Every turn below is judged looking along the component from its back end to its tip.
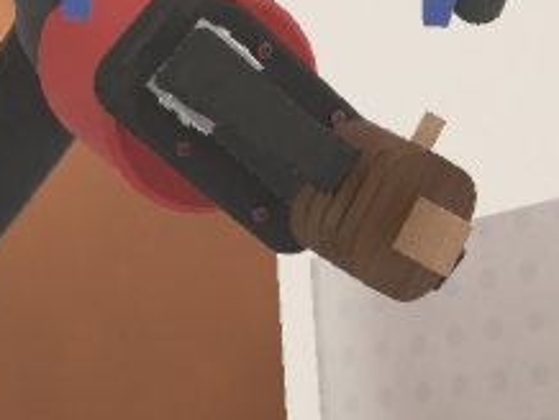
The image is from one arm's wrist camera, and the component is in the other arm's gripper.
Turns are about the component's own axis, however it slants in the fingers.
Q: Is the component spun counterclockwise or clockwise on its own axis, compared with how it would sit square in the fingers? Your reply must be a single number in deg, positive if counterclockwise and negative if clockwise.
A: -11.3
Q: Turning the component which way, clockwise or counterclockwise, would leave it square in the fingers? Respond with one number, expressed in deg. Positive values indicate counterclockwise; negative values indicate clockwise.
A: 11.3
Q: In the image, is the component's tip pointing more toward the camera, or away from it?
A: Toward
